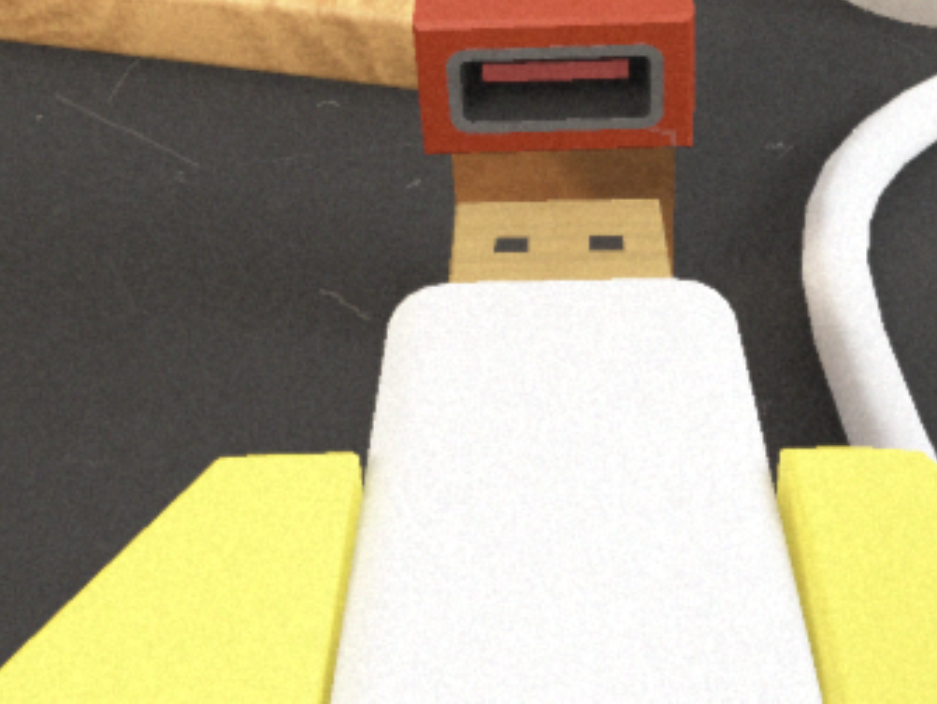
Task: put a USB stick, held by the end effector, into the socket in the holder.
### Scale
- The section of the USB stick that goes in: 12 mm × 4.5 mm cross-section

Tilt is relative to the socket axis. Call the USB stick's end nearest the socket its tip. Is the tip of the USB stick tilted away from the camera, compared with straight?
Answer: Yes
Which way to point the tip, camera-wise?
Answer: Toward the camera.
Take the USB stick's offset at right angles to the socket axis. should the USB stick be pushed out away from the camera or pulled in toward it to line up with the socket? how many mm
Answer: pulled in toward the camera, 0.9 mm
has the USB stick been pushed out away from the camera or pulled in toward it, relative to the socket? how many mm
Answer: pushed out away from the camera, 0.9 mm
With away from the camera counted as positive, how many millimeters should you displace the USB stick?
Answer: -0.9 mm
